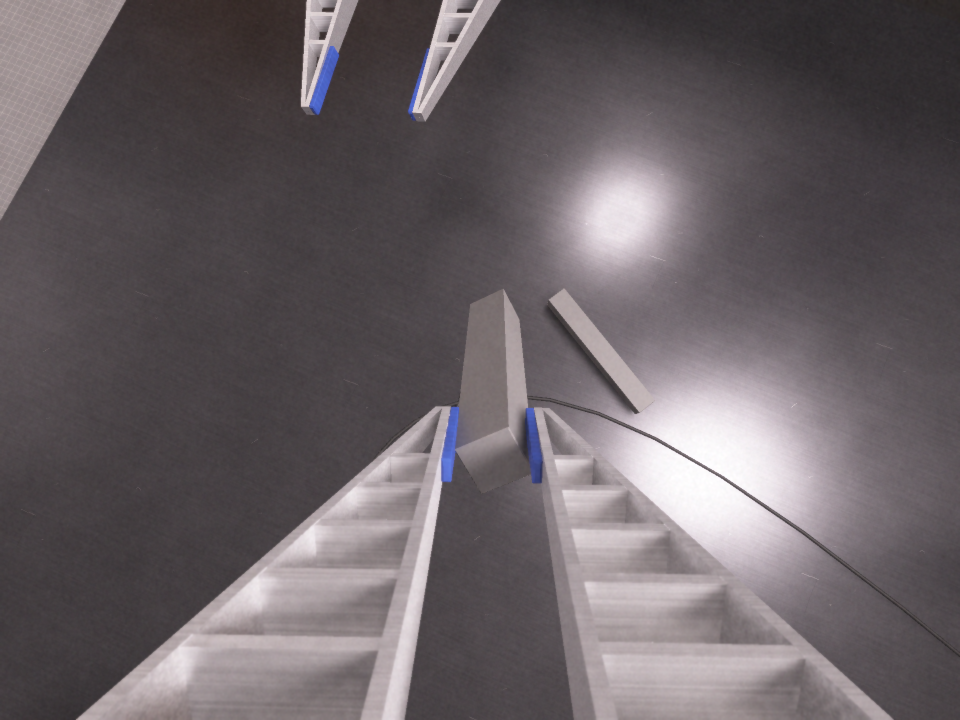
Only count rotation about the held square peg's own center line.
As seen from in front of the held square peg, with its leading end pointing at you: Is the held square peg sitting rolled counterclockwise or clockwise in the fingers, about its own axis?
Clockwise
